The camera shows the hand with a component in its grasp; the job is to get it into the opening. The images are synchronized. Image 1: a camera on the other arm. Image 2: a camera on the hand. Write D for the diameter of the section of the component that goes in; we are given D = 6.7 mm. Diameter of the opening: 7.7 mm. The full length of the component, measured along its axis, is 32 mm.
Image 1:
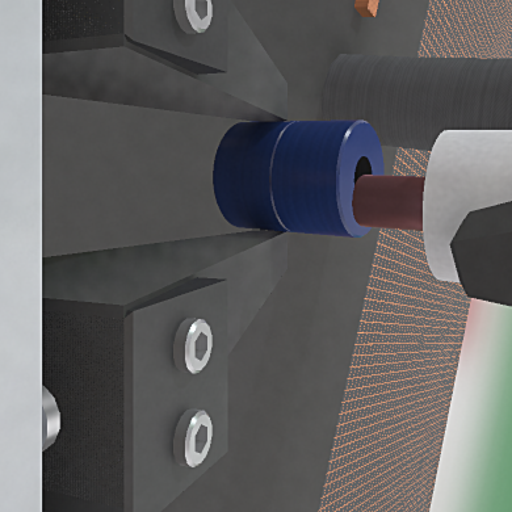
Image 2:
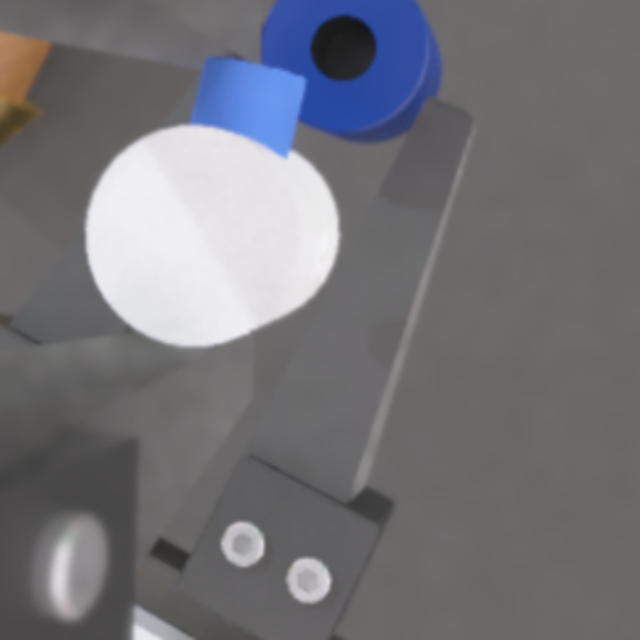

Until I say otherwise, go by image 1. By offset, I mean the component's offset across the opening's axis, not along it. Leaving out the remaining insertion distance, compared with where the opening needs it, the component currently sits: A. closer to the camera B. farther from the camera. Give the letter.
A
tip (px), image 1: (362, 200)
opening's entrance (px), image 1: (363, 179)
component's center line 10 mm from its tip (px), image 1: (438, 204)
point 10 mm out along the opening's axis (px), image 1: (422, 181)
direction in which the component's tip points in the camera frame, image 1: [-0.86, -0.03, 0.52]
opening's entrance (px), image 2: (343, 48)
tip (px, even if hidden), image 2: (269, 228)
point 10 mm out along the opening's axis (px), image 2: (330, 36)
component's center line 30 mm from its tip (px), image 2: (197, 235)
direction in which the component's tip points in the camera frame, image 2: [0.23, 0.01, 0.97]
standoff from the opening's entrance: 9.0 mm
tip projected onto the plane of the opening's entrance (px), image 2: (284, 226)
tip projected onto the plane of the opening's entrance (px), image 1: (301, 197)

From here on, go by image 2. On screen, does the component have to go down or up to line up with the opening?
Up
